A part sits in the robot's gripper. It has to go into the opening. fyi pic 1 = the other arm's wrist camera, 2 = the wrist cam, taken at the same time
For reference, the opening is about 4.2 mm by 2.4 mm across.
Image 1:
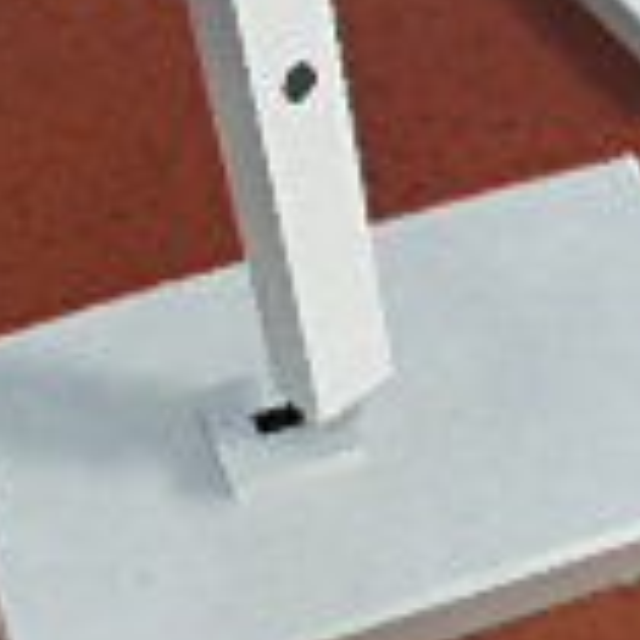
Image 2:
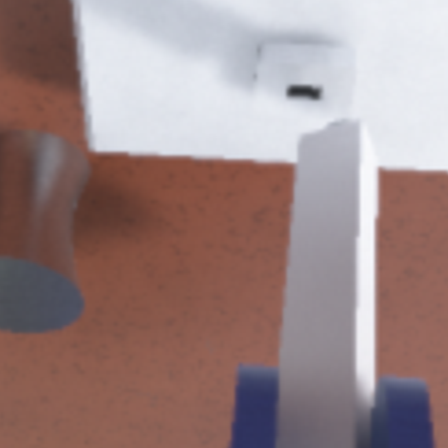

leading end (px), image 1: (342, 426)
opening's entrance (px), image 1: (278, 418)
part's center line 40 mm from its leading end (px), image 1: (264, 29)
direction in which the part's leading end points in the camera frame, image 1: [0.12, 0.60, 0.79]
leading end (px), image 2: (338, 123)
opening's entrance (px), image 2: (304, 92)
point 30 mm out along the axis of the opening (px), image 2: (295, 297)
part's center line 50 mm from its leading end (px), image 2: (324, 404)
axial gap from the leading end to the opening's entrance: 1.8 mm
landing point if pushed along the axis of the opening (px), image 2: (338, 113)
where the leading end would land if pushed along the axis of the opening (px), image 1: (342, 436)
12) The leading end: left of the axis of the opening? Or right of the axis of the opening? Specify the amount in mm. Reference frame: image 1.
right, 5.6 mm
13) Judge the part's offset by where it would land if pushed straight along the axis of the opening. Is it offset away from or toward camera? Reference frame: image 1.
Toward
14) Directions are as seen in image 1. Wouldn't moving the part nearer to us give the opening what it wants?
No
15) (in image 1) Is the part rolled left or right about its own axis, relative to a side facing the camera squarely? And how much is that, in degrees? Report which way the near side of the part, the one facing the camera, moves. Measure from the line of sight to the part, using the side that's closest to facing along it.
Can't tell exactly from this view: probably between 1° right and 41° right. A closer look or another angle would help.
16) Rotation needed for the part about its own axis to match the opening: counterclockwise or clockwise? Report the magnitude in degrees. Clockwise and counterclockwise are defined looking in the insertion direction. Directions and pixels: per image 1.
Can't tell exactly from this view: somewhere between 30° clockwise and 11° counterclockwise. A closer look or another angle would help.
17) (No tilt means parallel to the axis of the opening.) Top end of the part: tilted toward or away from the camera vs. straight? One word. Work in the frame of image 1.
away
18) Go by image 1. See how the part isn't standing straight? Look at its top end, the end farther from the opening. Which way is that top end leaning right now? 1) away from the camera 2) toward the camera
1
